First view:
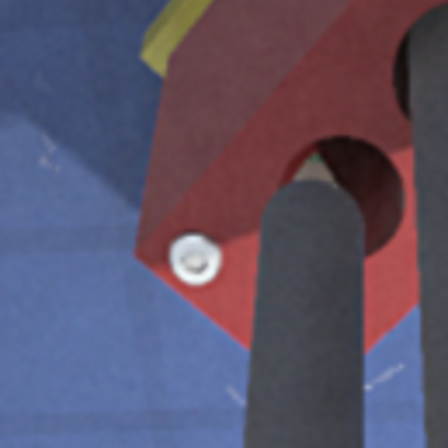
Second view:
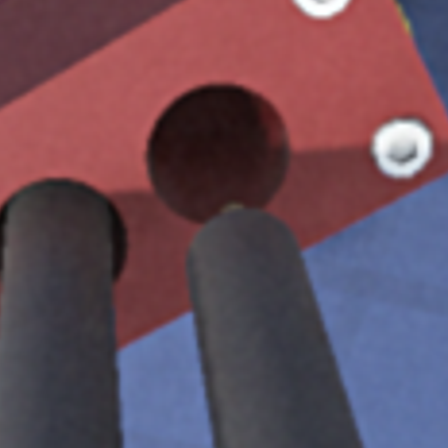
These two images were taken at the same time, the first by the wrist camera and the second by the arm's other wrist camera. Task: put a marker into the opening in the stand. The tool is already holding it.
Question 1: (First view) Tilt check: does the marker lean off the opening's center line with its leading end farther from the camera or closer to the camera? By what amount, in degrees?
0°
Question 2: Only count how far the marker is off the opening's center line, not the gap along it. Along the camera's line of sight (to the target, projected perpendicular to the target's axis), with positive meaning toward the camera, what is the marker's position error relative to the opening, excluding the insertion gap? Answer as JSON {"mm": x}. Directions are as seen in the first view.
{"mm": 5}
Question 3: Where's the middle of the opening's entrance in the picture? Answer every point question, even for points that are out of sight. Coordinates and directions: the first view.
(341, 201)
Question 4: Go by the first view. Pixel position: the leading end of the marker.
(315, 159)
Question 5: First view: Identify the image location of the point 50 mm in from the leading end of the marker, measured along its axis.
(305, 409)
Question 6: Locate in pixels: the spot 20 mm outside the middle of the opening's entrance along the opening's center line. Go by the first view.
(340, 291)
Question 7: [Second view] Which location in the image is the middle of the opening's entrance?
(218, 155)
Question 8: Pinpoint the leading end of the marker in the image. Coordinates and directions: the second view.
(230, 207)
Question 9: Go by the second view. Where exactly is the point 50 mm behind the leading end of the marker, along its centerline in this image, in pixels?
(279, 416)
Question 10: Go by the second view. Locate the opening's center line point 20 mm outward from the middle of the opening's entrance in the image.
(233, 222)
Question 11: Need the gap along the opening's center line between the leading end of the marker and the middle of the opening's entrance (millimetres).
0 mm
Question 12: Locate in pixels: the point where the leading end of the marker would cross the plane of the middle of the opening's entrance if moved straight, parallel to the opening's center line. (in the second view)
(230, 207)
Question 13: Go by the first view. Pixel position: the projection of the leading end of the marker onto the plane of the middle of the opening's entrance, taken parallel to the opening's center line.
(315, 159)
